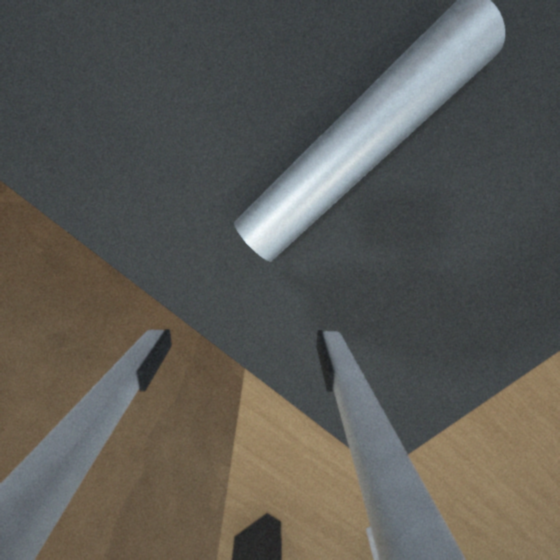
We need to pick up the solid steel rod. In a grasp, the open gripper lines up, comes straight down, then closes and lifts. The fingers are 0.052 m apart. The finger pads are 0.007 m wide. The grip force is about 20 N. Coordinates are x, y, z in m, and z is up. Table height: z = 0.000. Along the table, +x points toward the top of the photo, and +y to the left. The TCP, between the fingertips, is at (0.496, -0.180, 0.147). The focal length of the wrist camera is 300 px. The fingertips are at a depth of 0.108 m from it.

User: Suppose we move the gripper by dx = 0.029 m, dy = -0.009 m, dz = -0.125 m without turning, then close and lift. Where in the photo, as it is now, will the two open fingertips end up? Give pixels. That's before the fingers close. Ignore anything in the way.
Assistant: (235, 210) and (307, 211)

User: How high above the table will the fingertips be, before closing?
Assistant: 0.022 m

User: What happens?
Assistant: A finger hits the solid steel rod on the way in.

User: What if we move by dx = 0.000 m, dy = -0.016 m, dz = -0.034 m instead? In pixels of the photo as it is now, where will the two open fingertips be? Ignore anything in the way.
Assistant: (229, 299) and (341, 300)

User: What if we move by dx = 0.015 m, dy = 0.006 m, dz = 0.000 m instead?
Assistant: (147, 299) and (299, 301)
